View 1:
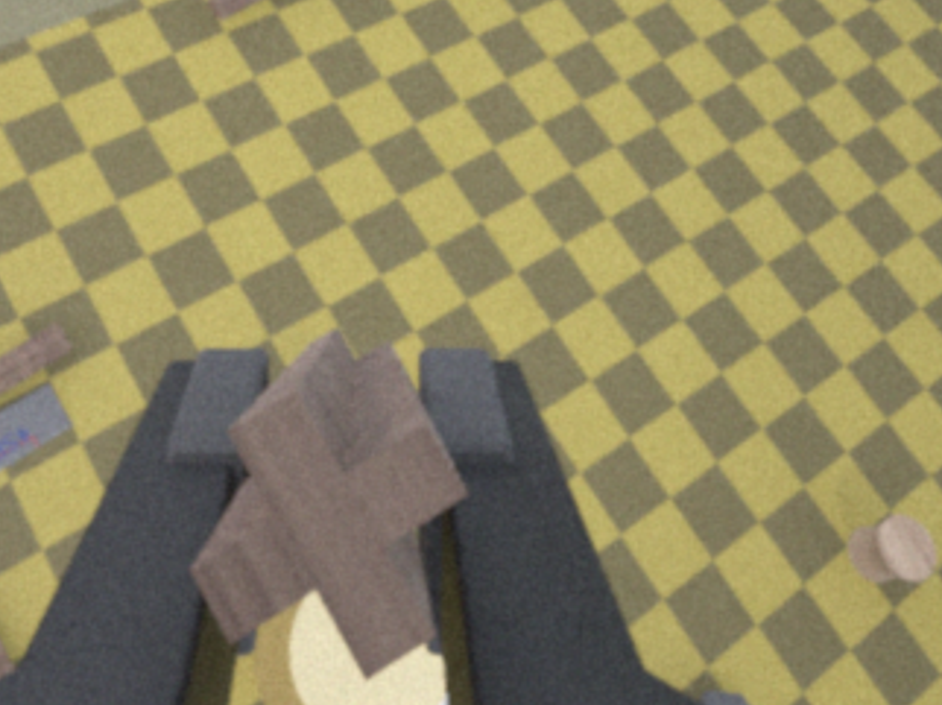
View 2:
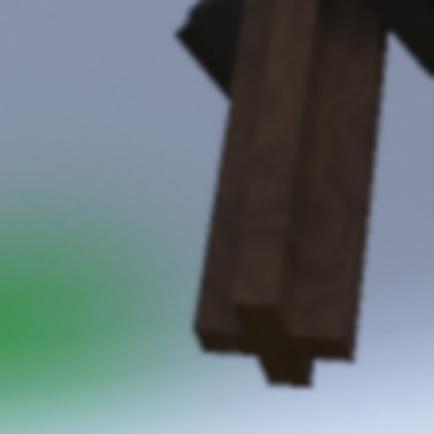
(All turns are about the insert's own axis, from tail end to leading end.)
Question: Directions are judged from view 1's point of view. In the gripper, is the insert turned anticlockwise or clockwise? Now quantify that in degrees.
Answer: Anticlockwise, 31 deg

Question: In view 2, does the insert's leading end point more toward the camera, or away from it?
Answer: Toward

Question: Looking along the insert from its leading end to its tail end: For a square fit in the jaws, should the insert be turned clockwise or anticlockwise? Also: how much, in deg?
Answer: Anticlockwise, 31 deg

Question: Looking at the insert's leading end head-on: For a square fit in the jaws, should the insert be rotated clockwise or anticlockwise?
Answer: Anticlockwise

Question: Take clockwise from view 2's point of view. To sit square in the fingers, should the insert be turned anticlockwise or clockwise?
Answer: Anticlockwise
